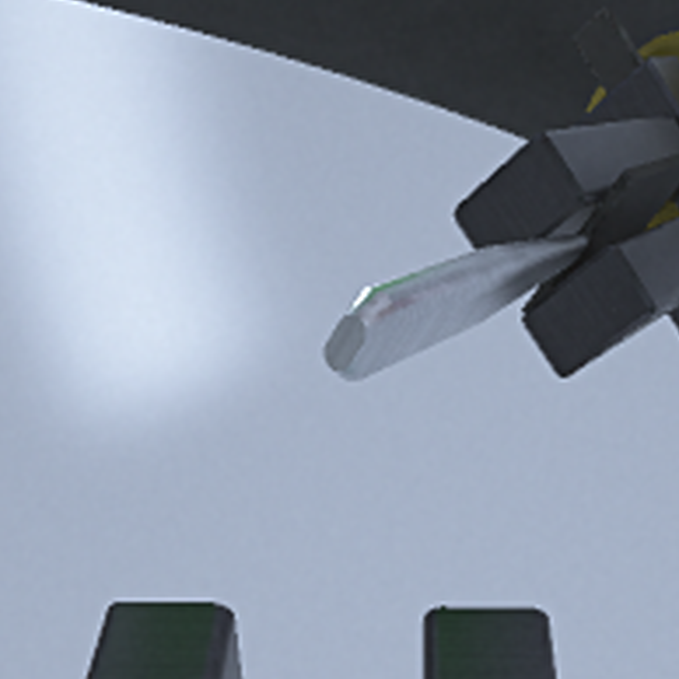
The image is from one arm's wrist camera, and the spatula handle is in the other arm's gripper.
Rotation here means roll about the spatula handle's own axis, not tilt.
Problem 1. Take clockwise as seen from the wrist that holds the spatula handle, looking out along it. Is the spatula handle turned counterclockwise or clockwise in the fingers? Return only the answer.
clockwise
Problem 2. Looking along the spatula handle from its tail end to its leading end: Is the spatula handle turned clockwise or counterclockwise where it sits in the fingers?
clockwise
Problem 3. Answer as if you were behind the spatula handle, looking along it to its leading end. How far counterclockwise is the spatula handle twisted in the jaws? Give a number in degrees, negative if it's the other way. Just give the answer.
-14
